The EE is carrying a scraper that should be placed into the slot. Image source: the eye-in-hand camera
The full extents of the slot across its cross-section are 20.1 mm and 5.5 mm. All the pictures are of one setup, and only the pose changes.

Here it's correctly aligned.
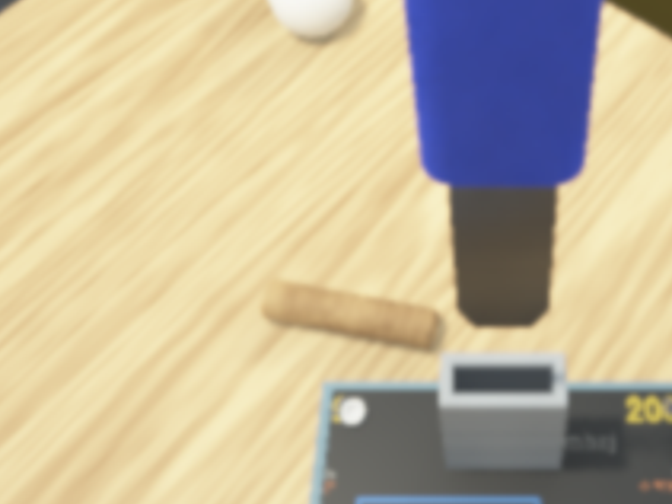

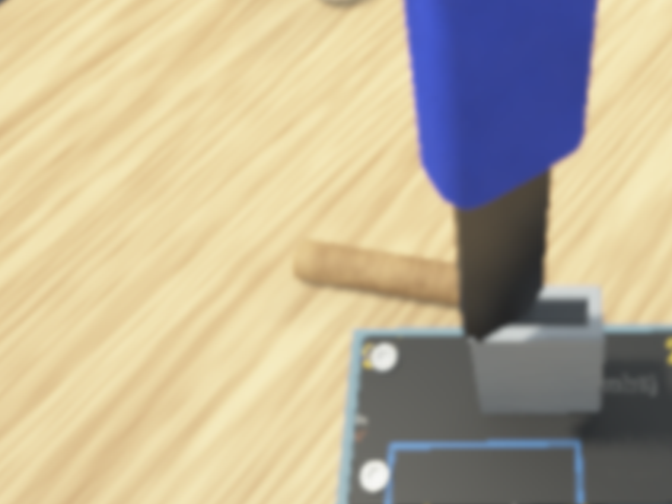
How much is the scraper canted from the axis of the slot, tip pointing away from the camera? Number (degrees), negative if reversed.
0

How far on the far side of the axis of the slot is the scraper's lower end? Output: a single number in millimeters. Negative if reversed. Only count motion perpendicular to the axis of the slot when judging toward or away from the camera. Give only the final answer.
-6

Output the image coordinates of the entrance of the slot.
[536, 312]

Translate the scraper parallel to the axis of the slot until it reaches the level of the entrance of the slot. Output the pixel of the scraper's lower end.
[505, 343]

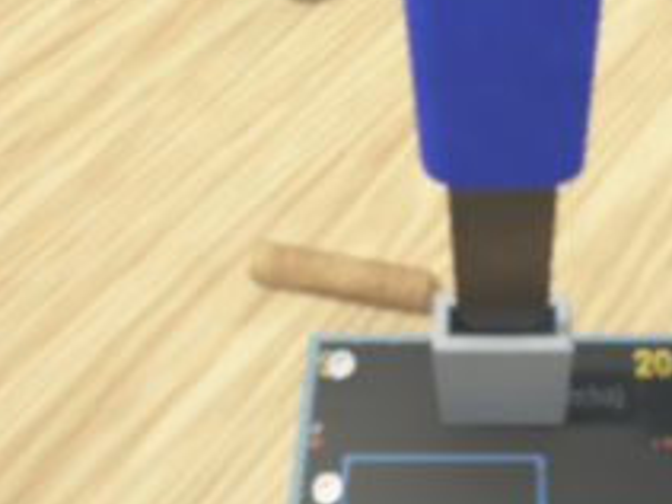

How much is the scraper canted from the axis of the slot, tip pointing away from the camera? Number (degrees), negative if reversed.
0

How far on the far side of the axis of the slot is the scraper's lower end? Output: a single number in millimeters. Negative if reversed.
-1

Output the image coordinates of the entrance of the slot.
[502, 320]

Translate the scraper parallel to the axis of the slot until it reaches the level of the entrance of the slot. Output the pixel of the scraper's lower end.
[502, 328]

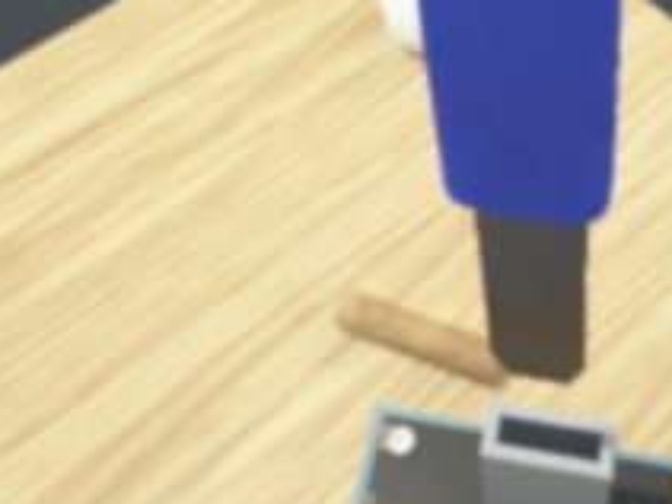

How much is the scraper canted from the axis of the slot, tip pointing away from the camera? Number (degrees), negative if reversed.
-3

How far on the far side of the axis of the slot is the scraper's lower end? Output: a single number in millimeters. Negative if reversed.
0

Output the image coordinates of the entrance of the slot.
[549, 437]

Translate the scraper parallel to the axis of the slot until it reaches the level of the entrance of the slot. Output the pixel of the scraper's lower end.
[537, 434]

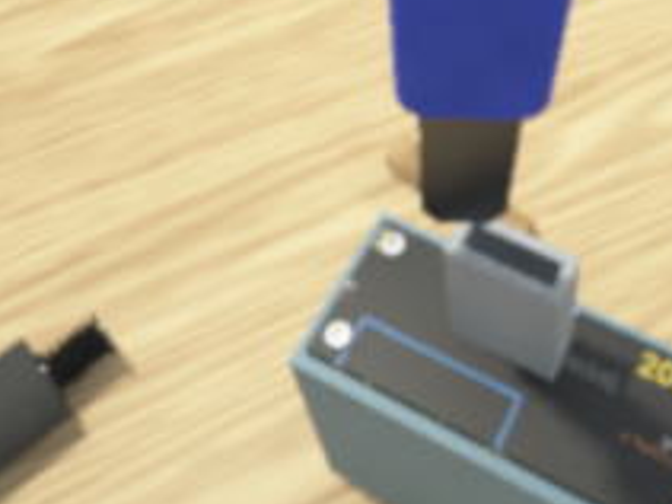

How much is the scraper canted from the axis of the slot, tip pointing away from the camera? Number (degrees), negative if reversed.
9

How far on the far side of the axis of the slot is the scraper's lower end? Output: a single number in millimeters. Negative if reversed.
2

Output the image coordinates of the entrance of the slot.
[512, 253]

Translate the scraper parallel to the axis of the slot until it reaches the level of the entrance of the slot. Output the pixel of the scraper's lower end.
[464, 243]

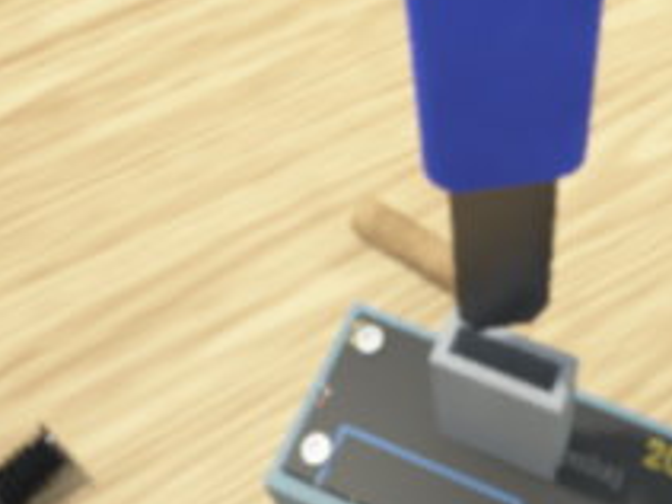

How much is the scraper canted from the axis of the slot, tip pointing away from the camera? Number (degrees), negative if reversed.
0

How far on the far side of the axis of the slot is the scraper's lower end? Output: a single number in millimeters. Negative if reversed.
4

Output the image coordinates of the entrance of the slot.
[504, 358]

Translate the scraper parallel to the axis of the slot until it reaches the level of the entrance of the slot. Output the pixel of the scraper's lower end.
[503, 334]

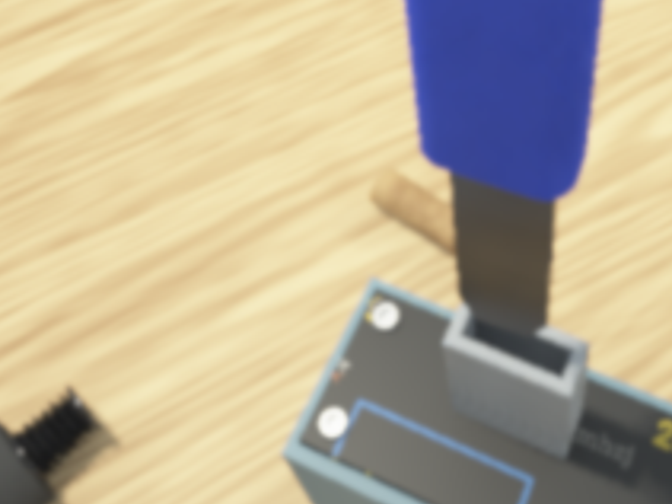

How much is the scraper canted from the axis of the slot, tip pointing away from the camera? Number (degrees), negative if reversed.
-2

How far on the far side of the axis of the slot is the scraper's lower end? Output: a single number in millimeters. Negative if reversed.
1

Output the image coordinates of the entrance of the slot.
[516, 342]

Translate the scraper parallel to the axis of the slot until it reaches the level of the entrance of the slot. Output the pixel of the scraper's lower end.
[503, 335]

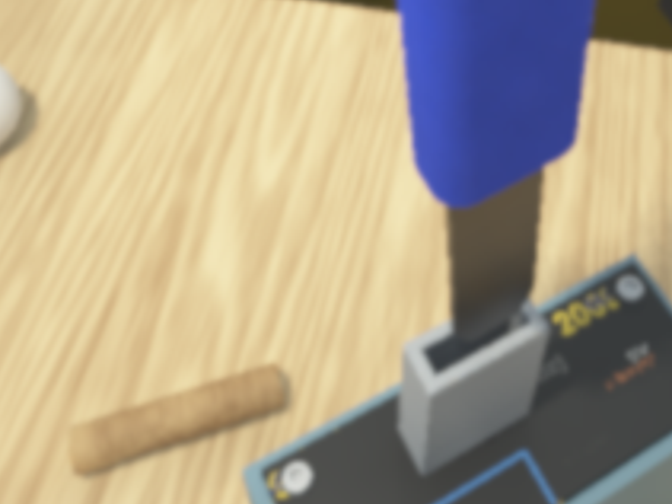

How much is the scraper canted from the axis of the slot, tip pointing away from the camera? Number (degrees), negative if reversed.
4

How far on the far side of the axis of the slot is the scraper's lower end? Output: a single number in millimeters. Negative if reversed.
1

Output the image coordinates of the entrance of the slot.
[477, 335]

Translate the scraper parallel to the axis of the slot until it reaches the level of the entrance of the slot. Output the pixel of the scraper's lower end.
[491, 333]
